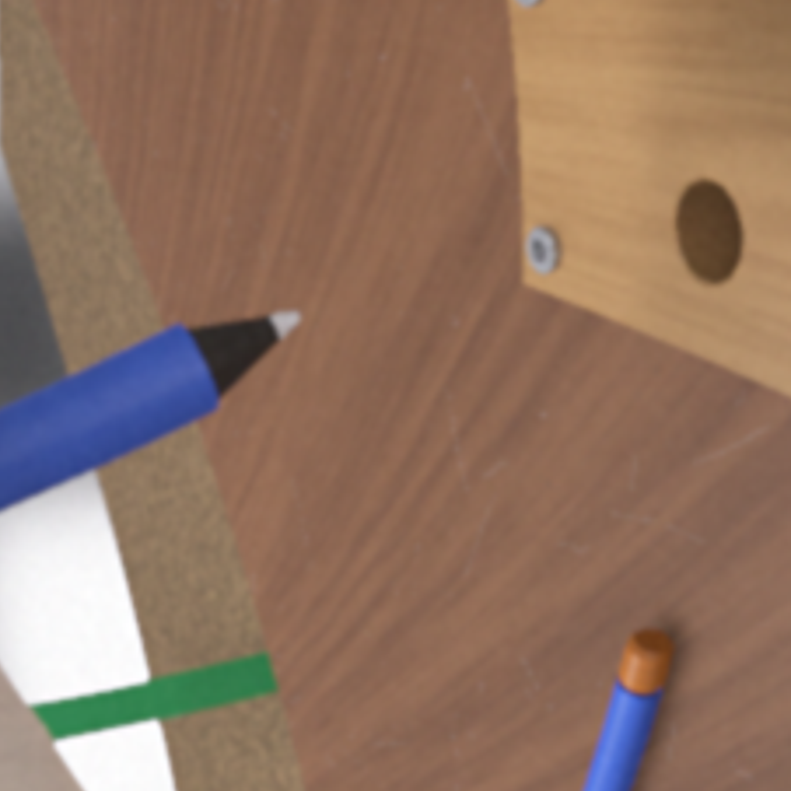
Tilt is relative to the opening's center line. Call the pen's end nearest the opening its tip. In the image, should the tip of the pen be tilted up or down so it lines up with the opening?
down
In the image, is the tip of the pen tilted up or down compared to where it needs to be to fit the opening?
up
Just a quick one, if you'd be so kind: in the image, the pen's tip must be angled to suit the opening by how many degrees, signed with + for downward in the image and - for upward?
+15°
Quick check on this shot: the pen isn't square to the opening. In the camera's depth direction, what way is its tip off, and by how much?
Toward the camera, 9°
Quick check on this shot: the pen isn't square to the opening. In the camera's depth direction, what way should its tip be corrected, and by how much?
Away from the camera, 9°
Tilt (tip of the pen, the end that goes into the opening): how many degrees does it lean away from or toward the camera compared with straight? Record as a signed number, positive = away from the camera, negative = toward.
-9°
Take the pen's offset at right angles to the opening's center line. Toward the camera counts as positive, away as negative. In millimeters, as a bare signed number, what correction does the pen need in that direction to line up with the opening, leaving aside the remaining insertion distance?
10.4
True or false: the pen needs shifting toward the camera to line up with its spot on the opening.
True
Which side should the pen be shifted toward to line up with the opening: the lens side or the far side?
the lens side
